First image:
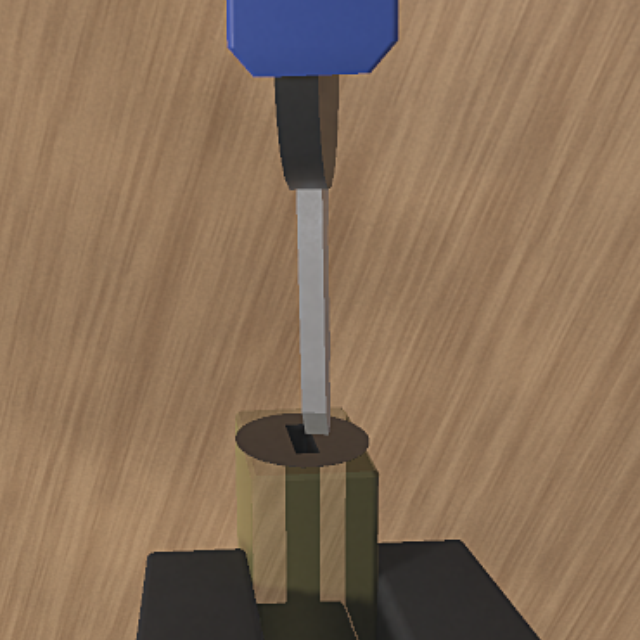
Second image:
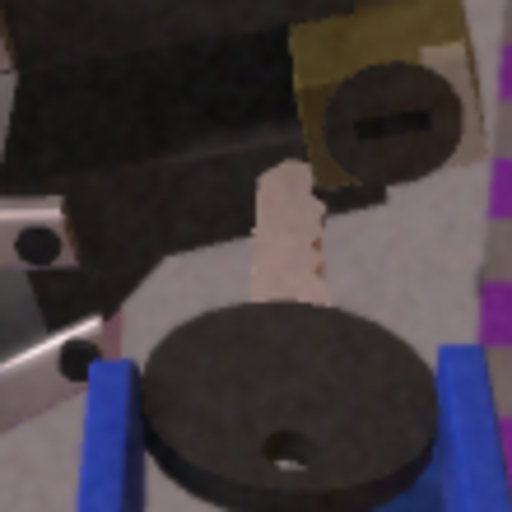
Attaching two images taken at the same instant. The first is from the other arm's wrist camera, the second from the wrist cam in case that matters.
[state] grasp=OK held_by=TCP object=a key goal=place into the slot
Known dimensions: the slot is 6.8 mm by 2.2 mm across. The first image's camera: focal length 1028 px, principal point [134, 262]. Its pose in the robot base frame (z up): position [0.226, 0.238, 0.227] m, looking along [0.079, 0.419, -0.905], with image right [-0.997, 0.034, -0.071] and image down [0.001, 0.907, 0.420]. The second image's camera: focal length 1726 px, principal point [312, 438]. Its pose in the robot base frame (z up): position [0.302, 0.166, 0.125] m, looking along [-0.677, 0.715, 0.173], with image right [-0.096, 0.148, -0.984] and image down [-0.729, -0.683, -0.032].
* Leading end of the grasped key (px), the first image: [317, 429]
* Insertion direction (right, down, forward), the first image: [0.04, 0.97, 0.24]
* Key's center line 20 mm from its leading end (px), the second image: [292, 308]
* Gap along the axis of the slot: 0.0047 m
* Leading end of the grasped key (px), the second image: [296, 171]
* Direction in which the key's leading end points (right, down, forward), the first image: [0.07, 0.96, 0.28]
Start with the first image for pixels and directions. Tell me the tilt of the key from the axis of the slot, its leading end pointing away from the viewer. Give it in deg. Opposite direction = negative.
3
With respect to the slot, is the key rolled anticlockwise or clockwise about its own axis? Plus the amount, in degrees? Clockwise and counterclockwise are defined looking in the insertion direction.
15° clockwise
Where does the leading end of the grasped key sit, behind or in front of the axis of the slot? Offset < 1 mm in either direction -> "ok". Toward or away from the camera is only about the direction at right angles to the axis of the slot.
In front
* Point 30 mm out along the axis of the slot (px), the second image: [422, 335]
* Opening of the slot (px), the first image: [301, 438]
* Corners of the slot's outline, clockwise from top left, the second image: [353, 121], [429, 107], [432, 128], [357, 142]
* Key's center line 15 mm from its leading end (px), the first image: [314, 259]
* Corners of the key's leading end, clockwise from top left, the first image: [307, 423], [330, 424], [328, 434], [305, 433]
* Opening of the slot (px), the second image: [393, 125]
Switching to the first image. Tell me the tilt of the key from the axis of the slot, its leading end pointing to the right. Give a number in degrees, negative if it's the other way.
1
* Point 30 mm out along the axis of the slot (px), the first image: [300, 119]
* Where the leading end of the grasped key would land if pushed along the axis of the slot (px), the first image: [318, 480]
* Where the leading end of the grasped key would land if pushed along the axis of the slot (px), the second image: [294, 142]
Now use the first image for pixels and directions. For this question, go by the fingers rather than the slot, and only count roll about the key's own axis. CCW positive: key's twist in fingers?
-6°
